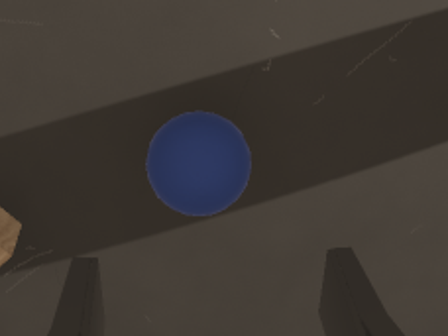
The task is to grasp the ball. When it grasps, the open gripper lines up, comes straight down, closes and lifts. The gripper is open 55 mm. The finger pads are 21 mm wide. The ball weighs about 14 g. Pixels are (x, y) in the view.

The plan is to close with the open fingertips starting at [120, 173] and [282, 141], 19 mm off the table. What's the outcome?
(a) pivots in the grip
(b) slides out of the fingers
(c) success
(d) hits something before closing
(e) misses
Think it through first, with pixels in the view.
Way in: clear.
The fingers overlap it by 16 mm from their tips.
Width at the pads: 34 mm
Once gripped, the pads press on it about 10° from head-on.
Weight: about 14 g
Center of mass: [198, 163], 3 mm horizontally from the middle of where it's gripped
The pads can hold that.
Answer: c
